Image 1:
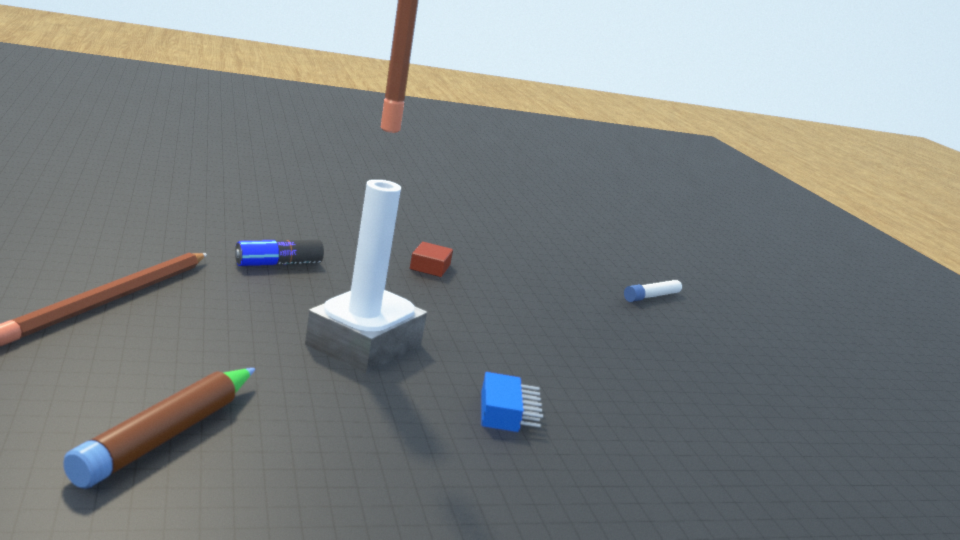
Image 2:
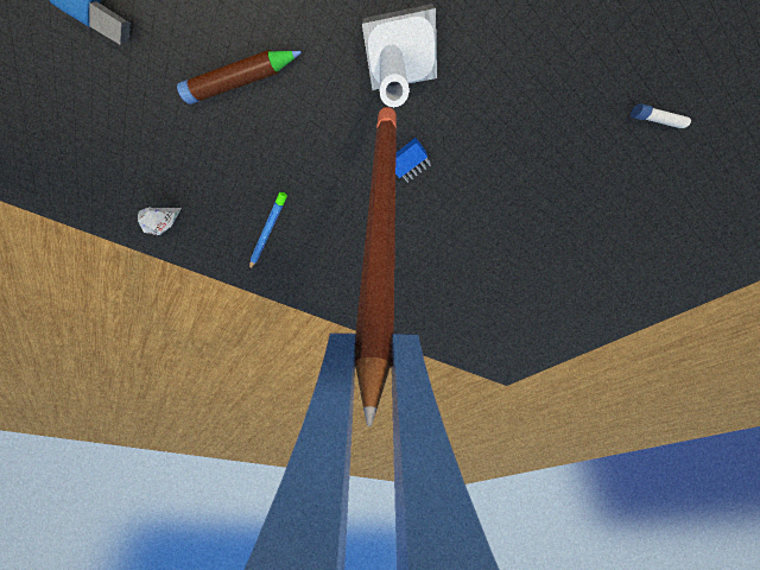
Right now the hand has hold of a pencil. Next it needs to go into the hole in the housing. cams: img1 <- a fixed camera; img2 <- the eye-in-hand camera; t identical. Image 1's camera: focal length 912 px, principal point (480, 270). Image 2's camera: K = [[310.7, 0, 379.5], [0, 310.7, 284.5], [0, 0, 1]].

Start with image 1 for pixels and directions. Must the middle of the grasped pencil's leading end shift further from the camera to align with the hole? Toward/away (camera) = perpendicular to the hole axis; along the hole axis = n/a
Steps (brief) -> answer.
Image 1: leading end at (390, 130), hole at (383, 185)
Image 2: leading end at (387, 116), hole at (394, 91)
Let g be the gap along the axis, d the offset away from image 1's camera, and s the offset to the right in image 1
s ≈ -1.0 mm
In image 1 it looks 25.0 mm out along the axis: 0.96 g + 0.29 d = 25.0
In image 2 it looks -4.6 mm across the axis (right is positive): 0.82 d + 0.58 s = -4.6
Solving: g = 27.5 mm, d = -4.9 mm
Answer: yes

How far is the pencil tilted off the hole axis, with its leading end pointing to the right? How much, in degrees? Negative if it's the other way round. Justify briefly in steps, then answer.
Leading end at (390, 130)
50 mm back along its center line: (405, 18)
If it were straight, that would be at (407, 18)
The difference has a component of 1.8 px to the left
At about 2.33 px/mm, that's 1.8 / 2.33 = 0.8 mm
Its tail end leans asin(0.8 / 50) = 1° that way, so its leading end points to the right
Answer: 1

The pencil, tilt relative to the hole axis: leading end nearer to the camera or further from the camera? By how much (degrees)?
2 deg further

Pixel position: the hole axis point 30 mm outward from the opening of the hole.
(393, 123)

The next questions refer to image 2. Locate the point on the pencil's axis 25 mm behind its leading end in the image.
(385, 139)

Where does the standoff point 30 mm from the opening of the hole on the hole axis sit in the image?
(396, 112)

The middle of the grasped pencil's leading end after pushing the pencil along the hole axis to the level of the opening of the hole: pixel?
(386, 96)

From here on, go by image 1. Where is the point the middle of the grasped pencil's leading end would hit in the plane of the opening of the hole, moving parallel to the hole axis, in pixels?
(381, 188)

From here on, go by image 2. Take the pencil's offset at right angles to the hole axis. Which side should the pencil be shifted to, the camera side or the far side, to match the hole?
The camera side, 2.2 mm.
